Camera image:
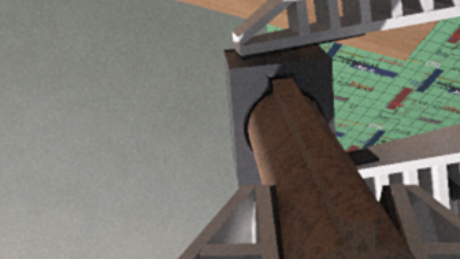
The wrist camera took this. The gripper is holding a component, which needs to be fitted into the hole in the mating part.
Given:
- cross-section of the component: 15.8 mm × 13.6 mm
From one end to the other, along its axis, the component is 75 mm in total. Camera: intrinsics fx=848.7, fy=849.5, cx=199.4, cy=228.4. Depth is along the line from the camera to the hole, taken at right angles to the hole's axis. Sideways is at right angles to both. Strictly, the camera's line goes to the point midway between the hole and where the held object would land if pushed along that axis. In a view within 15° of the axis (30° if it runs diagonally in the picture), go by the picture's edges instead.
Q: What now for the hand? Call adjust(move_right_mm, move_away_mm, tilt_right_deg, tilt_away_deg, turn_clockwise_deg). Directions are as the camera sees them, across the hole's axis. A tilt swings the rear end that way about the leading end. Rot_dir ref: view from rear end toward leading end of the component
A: adjust(0.0, -0.1, 0, 0, 0)
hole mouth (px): (284, 126)
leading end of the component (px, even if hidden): (284, 126)
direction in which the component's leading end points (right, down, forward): [-0.02, -0.35, 0.93]

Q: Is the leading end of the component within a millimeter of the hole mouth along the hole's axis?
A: yes
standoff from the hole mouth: 0.0002 m
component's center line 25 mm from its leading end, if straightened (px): (301, 165)
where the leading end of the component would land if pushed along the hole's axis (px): (284, 126)
